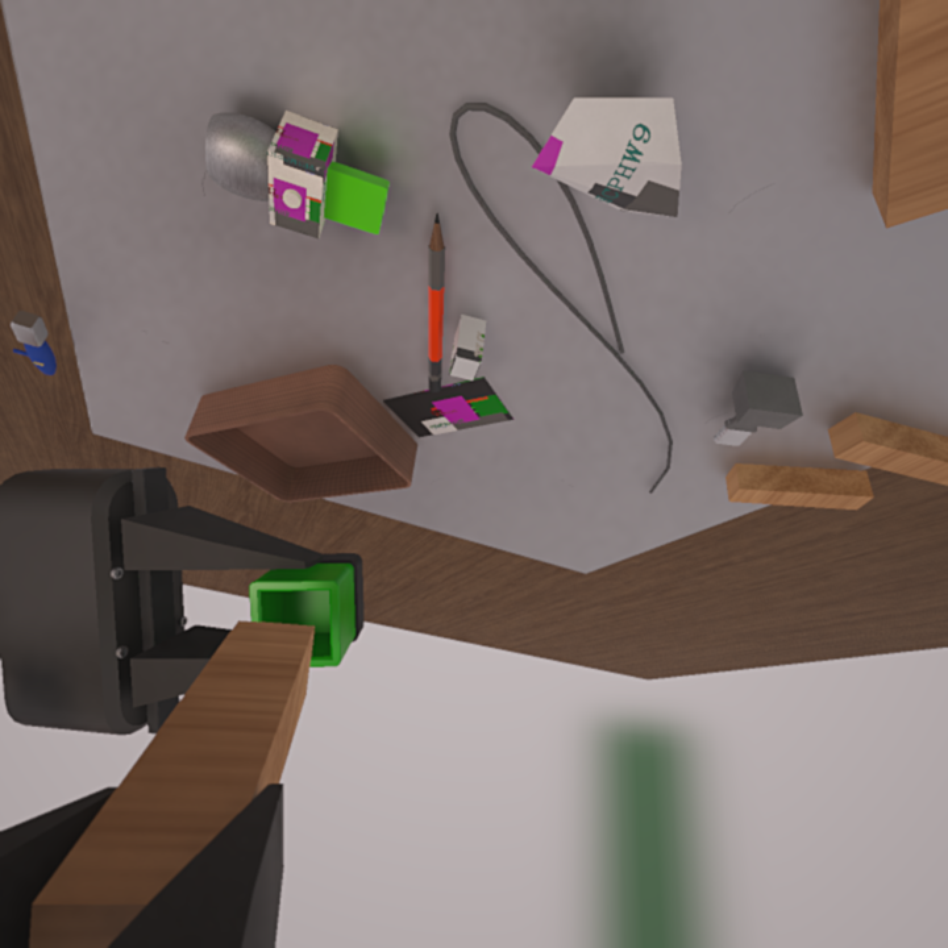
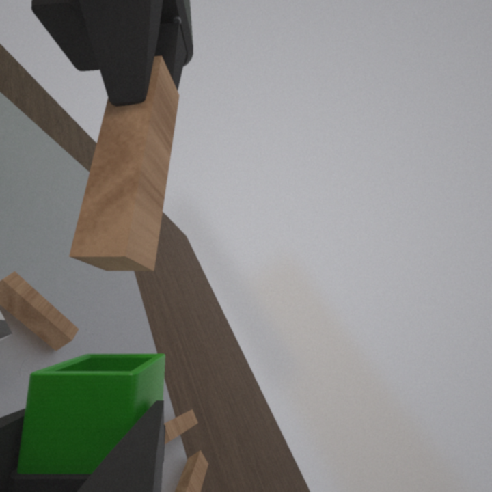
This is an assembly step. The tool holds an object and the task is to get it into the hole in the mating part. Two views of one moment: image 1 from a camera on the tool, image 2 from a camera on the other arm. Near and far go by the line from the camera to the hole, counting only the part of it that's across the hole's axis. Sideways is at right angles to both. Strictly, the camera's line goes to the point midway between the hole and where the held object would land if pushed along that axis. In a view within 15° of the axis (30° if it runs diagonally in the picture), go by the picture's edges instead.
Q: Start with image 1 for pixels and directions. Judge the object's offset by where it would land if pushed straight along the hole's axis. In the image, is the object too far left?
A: No
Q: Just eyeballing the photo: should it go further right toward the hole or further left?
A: It should go further left.
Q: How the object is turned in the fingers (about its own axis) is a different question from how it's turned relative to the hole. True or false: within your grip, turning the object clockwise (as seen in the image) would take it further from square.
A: True
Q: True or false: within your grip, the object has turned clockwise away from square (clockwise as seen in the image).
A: True
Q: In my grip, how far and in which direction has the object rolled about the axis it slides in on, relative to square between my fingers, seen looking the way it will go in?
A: 9° clockwise
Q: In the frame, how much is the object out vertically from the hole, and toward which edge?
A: 2.7 mm, toward the top edge
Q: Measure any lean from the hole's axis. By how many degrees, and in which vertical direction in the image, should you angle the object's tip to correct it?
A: 2° down
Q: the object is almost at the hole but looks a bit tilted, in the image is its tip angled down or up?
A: its tip is angled up.
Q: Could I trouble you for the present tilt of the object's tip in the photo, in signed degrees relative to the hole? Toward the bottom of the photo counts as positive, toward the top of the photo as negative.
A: -2°
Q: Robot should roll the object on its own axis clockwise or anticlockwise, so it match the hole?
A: anticlockwise
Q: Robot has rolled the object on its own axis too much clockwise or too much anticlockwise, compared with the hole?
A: clockwise
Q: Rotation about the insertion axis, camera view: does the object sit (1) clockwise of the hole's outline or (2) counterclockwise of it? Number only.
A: 1
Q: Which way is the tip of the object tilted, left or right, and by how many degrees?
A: Left, 8 degrees
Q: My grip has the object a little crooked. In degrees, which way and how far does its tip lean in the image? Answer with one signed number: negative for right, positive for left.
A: 8°
